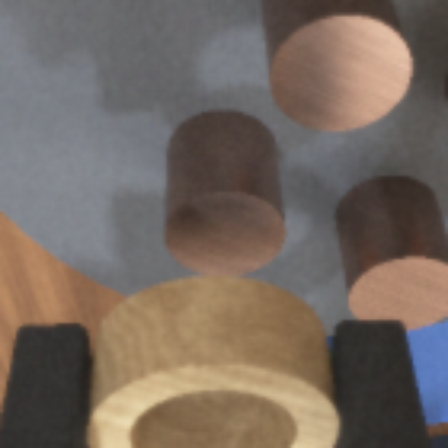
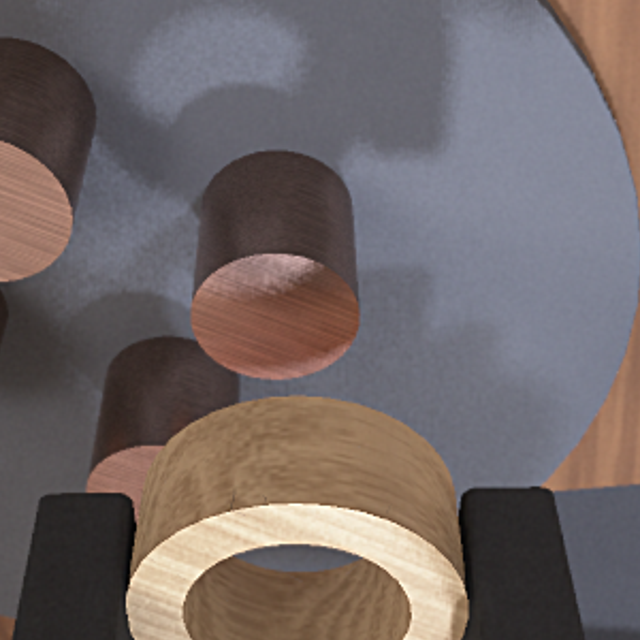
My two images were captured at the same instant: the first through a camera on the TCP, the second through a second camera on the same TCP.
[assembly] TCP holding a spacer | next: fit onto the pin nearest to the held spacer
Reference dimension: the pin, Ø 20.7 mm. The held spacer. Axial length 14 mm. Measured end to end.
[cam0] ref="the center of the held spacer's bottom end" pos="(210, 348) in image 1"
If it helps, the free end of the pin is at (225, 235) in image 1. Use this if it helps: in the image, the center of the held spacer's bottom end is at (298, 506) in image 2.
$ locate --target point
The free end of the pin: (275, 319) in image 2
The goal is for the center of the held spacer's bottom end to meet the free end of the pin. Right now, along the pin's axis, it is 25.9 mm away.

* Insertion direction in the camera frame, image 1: [-0.03, -0.66, 0.75]
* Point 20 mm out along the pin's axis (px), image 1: (228, 330)
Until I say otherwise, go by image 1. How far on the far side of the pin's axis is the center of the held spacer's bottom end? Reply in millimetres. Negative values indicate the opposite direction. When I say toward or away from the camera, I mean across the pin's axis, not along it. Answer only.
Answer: -3.7
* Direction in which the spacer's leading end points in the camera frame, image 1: [-0.04, -0.68, 0.73]
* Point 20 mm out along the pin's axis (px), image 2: (273, 442)
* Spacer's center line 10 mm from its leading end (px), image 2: (297, 583)
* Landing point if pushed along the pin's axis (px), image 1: (208, 220)
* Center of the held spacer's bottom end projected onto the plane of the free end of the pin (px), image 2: (298, 341)
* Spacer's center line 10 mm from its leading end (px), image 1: (212, 409)
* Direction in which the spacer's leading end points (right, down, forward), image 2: [0.00, -0.62, 0.78]
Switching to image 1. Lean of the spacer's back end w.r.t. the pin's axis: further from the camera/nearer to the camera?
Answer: Further
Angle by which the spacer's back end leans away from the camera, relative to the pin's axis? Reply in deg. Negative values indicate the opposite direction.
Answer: 2
